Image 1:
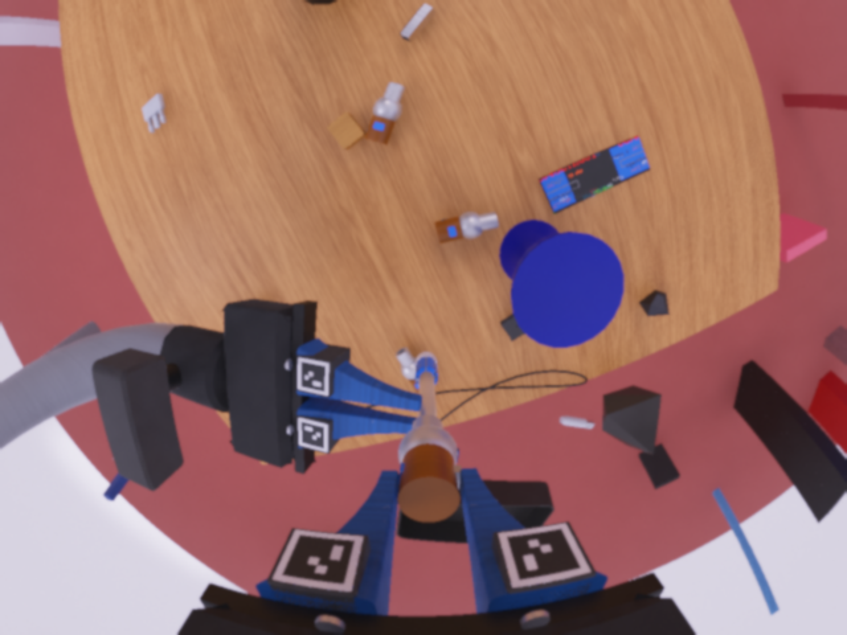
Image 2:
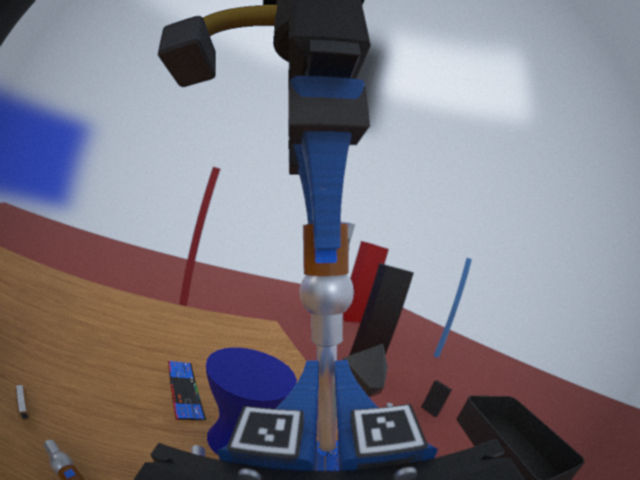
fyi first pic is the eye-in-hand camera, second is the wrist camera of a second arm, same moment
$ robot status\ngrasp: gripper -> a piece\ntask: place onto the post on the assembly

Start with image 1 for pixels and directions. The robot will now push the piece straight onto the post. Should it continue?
Yes. It's lined up and straight, so slide it straight on.
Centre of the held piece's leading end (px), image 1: (427, 427)
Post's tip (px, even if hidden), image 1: (427, 426)
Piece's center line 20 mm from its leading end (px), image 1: (427, 452)
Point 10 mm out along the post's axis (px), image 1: (427, 437)
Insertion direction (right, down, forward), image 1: [0.00, -0.16, 0.99]
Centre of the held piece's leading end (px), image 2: (327, 340)
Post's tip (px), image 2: (326, 343)
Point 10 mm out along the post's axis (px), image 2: (326, 321)
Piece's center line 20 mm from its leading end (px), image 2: (326, 295)
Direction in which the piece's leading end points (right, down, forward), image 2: [0.02, 1.00, -0.01]
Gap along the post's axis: 1 mm
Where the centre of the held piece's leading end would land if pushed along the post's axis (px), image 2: (327, 343)
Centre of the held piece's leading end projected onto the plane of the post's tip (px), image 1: (427, 426)
